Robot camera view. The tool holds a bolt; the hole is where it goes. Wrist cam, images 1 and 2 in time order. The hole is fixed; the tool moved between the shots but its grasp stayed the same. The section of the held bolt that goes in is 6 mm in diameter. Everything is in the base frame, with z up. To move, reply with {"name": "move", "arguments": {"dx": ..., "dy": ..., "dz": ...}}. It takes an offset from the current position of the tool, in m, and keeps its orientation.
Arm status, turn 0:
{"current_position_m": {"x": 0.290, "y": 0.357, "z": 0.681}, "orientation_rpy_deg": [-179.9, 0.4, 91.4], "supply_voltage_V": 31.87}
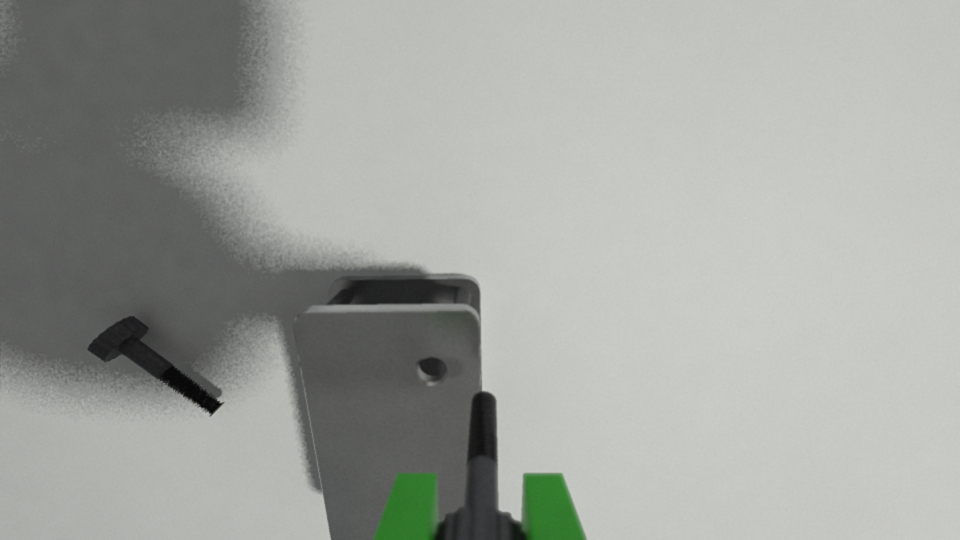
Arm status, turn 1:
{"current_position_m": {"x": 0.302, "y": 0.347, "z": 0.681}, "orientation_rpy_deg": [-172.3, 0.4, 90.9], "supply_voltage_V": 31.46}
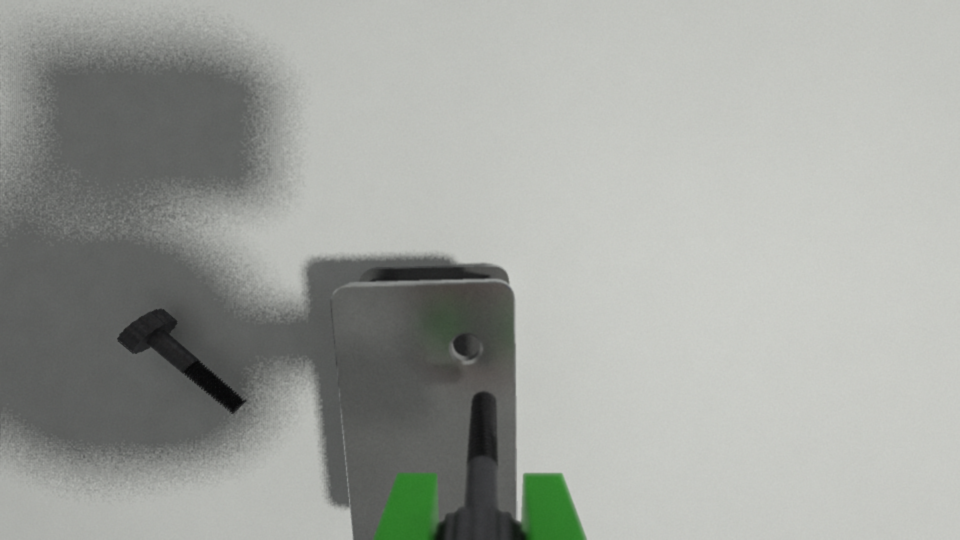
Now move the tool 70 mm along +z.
{"name": "move", "arguments": {"dx": 0.000, "dy": 0.000, "dz": 0.070}}
